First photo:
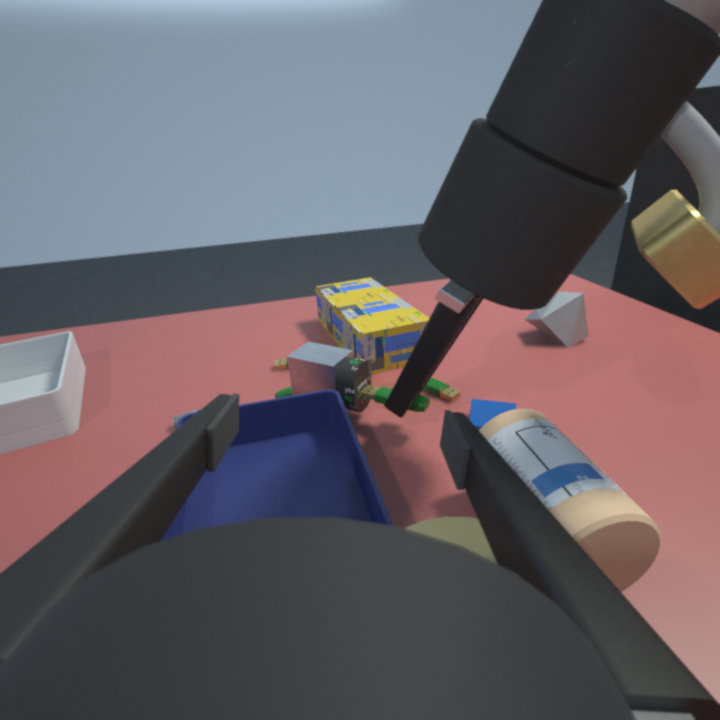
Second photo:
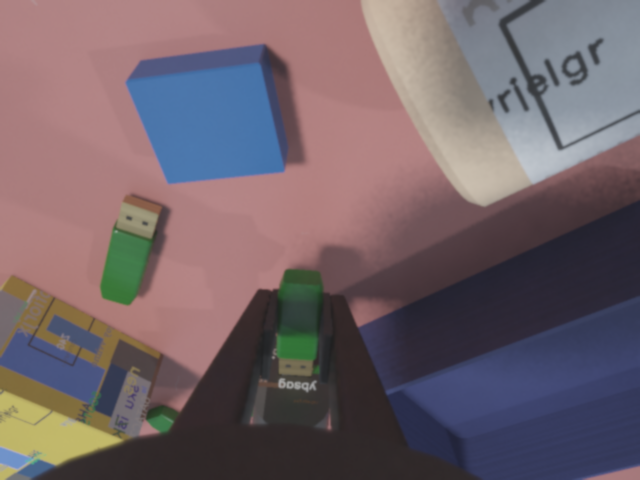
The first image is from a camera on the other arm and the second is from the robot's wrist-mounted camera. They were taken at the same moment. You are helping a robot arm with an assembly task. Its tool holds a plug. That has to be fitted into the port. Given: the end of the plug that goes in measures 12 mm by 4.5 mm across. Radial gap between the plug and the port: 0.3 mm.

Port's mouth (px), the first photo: [363, 390]
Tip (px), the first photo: [363, 390]
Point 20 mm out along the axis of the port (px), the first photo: [387, 396]
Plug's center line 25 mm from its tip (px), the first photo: [394, 397]
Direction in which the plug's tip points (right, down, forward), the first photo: [-0.88, -0.17, 0.45]
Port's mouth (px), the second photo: [295, 370]
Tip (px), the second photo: [295, 370]
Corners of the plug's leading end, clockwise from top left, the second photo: [279, 363], [311, 366], [311, 376], [278, 374]
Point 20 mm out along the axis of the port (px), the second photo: [298, 337]
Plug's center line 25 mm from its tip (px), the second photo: [298, 328]
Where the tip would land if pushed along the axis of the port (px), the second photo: [295, 370]
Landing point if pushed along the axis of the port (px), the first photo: [363, 390]
